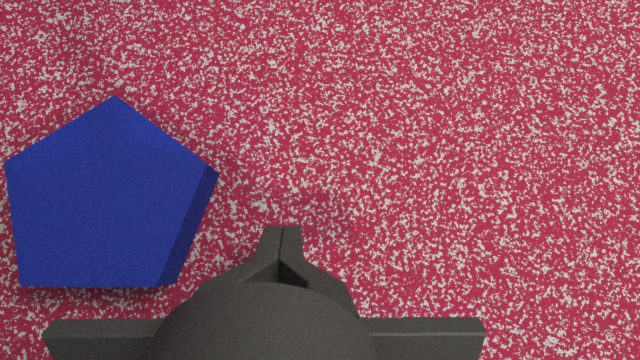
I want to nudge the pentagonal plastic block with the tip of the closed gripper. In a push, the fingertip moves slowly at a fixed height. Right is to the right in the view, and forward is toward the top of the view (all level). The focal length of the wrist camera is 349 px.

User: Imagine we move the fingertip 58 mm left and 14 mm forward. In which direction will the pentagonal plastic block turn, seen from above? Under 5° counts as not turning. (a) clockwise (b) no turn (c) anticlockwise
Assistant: b

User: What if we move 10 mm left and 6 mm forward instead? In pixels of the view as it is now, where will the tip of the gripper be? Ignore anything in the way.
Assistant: (260, 223)

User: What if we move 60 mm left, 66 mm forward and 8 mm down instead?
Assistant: (157, 96)
